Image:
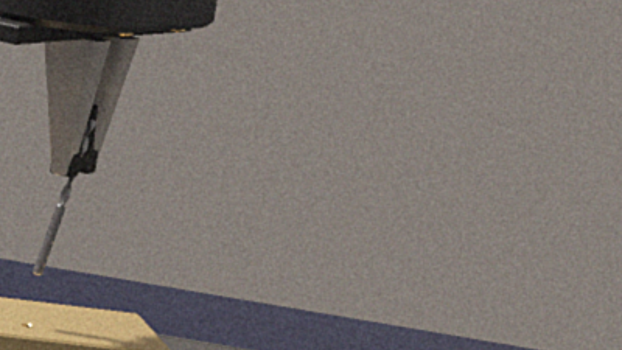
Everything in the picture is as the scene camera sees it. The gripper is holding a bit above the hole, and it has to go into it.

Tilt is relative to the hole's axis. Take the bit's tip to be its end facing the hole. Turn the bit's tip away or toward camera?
away
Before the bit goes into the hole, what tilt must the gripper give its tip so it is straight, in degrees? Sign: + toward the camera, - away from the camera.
-4°
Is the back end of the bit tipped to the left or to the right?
right
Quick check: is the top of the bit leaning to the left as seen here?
No.
